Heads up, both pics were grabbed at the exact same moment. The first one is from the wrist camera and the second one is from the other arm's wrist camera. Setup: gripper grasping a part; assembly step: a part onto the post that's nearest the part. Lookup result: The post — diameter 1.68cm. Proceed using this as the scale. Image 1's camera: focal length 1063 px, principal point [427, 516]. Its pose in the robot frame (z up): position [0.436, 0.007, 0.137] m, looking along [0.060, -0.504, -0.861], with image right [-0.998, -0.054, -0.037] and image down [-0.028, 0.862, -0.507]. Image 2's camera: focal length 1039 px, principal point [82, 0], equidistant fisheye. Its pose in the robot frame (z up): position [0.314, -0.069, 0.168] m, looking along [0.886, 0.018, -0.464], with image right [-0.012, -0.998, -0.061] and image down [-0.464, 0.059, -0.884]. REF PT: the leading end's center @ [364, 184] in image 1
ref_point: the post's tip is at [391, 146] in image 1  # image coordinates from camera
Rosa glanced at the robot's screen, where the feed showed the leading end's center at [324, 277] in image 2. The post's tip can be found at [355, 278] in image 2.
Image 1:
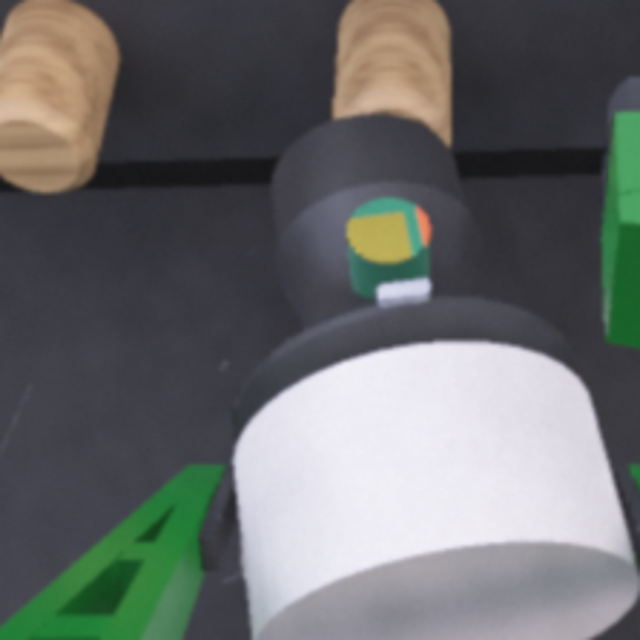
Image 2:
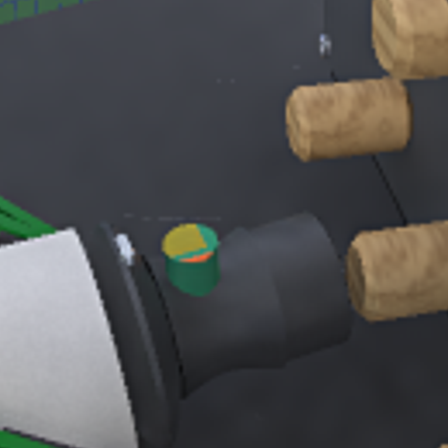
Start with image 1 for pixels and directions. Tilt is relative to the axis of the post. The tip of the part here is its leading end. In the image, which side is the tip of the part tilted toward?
Left
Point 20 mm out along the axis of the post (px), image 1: [389, 250]
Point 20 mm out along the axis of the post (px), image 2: [251, 292]
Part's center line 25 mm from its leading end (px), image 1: [391, 327]
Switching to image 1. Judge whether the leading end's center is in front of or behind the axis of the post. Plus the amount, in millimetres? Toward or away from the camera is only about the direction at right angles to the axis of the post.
2.8 mm behind
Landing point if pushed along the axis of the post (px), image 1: [365, 160]
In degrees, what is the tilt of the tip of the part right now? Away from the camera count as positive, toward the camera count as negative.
-4°
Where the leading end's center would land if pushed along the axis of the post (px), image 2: [348, 274]
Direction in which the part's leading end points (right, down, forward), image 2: [0.96, -0.23, 0.14]
